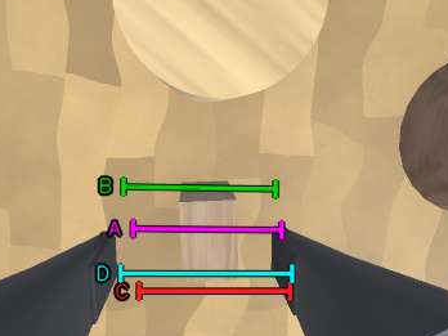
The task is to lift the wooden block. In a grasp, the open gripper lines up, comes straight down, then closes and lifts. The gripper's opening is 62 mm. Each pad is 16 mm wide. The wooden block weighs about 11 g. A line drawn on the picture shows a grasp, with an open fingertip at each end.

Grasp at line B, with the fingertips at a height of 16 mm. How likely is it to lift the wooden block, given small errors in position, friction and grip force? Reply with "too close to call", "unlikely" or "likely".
likely
